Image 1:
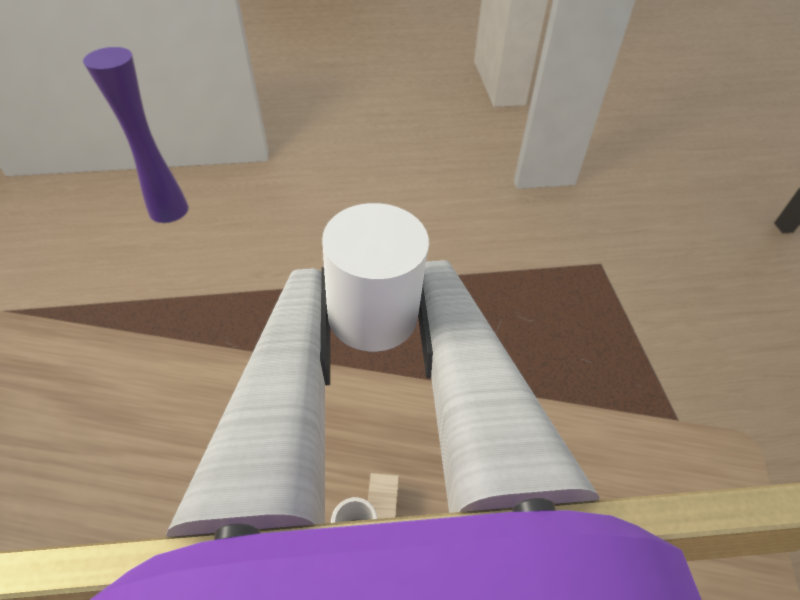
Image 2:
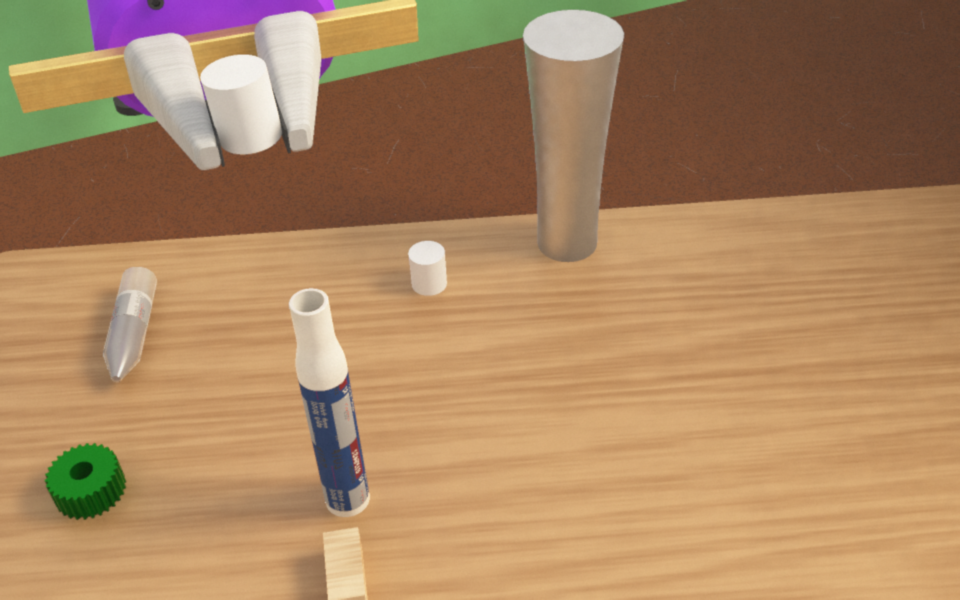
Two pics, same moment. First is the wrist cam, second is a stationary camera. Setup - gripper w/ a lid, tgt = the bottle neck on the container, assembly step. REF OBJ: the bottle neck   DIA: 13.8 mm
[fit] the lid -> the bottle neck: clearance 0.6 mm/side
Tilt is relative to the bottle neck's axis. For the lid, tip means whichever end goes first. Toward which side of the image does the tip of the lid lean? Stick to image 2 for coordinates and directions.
Right
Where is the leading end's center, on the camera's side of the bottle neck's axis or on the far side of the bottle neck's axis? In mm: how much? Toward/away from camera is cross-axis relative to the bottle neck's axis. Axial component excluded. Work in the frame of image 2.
Camera's side, 14.2 mm
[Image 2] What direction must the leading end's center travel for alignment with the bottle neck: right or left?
Right
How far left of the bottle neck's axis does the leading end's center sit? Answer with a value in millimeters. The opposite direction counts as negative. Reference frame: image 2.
7.1
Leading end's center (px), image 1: (372, 314)
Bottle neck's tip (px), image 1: (354, 520)
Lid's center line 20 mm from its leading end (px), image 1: (375, 245)
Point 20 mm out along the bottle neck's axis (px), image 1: (350, 495)
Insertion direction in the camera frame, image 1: [-0.02, 0.65, 0.76]
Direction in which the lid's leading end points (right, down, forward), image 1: [-0.06, 0.63, 0.78]
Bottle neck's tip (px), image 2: (308, 301)
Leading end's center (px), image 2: (251, 136)
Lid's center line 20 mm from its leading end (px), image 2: (234, 76)
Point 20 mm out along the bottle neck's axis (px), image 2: (299, 258)
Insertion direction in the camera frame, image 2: [0.03, 0.73, 0.69]
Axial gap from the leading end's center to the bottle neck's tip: 80.8 mm
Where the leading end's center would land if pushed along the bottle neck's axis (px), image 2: (293, 332)
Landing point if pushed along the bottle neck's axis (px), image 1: (378, 473)
